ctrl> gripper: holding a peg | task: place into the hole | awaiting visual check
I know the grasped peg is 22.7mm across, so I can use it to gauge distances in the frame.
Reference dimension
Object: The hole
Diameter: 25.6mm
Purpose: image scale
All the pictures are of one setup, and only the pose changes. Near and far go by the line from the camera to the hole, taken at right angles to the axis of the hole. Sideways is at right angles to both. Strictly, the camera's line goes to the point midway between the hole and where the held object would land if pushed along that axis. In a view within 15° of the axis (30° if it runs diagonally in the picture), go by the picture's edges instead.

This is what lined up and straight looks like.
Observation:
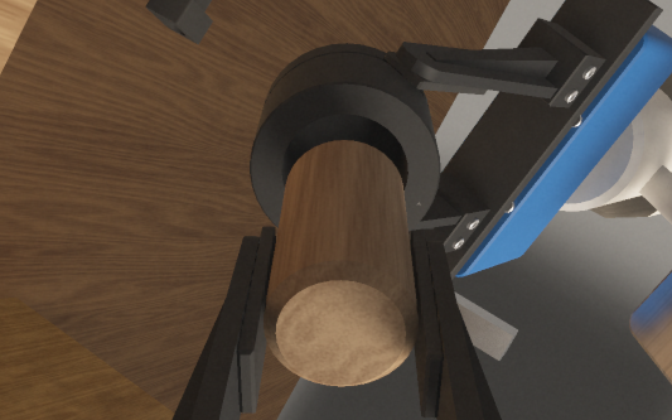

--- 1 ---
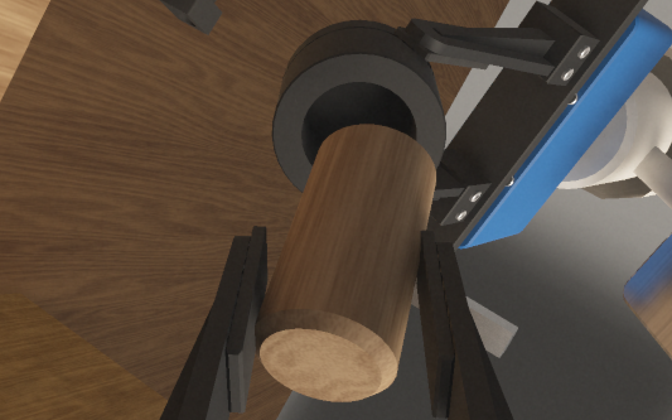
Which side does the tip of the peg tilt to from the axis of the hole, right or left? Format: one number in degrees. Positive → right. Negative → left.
13

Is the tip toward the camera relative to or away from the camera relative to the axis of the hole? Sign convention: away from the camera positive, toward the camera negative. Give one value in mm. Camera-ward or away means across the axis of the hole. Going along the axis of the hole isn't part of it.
-6

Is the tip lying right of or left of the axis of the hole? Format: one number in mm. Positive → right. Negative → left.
4
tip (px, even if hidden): (377, 164)
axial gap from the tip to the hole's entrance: 26 mm

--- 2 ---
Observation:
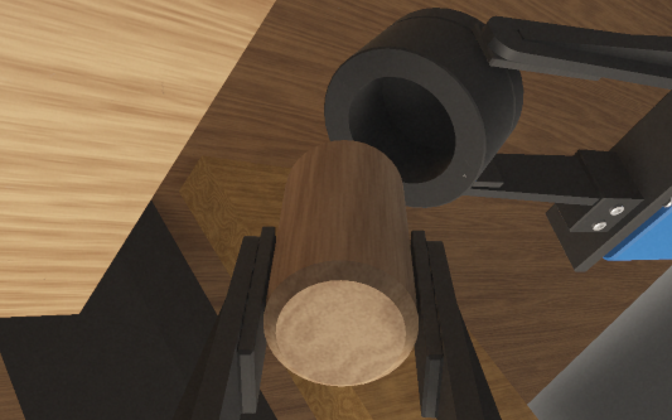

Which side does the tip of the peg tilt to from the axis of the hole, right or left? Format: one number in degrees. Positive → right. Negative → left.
-18

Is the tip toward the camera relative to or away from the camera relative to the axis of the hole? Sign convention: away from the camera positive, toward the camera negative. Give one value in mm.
0
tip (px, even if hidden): (344, 189)
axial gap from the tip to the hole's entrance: 25 mm

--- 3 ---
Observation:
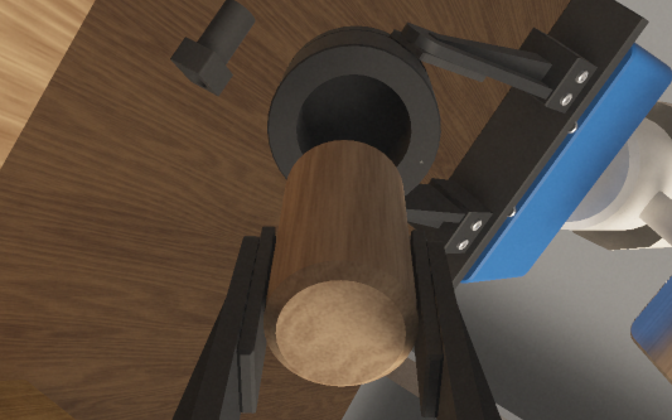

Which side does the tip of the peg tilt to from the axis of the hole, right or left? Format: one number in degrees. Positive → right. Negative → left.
-2

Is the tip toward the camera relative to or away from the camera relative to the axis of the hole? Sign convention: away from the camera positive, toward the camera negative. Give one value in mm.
4

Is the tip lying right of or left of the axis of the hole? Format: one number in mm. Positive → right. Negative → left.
-1
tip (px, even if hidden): (344, 189)
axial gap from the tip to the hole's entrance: 26 mm

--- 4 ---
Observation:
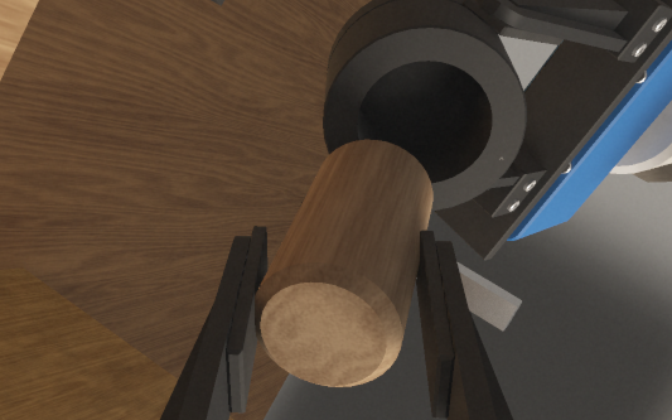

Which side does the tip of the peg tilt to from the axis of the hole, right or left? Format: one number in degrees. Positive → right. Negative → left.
11

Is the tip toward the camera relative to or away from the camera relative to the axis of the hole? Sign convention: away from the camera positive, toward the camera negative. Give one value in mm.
11

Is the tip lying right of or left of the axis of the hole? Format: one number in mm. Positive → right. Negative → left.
-11
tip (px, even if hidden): (375, 188)
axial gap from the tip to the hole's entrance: 3 mm

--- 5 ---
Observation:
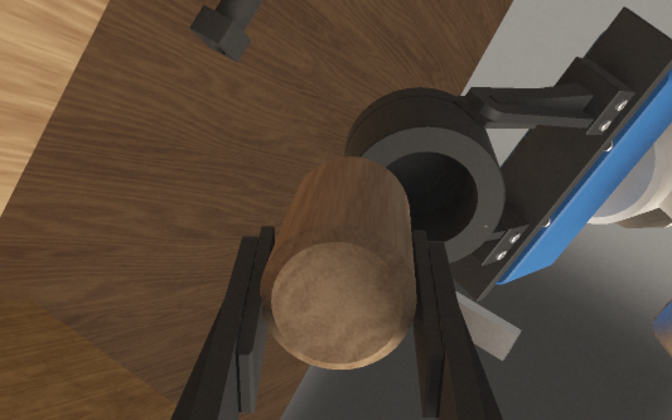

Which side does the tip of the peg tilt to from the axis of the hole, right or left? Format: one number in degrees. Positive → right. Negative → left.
1

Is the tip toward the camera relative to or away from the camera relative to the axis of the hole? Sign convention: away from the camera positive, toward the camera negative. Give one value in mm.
-16

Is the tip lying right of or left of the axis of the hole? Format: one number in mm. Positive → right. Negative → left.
-16
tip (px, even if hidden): (351, 210)
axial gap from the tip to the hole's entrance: 31 mm

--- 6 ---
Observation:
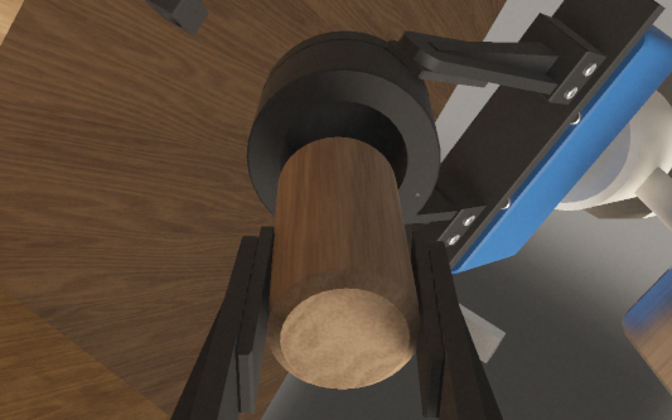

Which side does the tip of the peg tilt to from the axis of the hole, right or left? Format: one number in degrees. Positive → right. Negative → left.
-3

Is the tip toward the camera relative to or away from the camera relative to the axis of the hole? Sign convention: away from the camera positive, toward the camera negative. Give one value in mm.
2

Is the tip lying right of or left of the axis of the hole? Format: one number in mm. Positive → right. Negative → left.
-1
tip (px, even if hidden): (336, 185)
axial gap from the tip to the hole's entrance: 6 mm

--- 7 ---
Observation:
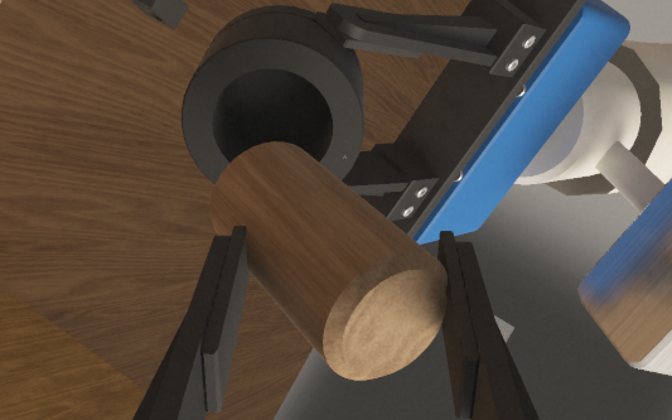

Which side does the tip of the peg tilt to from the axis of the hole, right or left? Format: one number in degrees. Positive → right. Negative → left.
-31

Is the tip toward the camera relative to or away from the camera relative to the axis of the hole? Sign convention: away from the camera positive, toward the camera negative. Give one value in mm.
5
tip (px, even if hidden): (261, 192)
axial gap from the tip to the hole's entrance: 21 mm
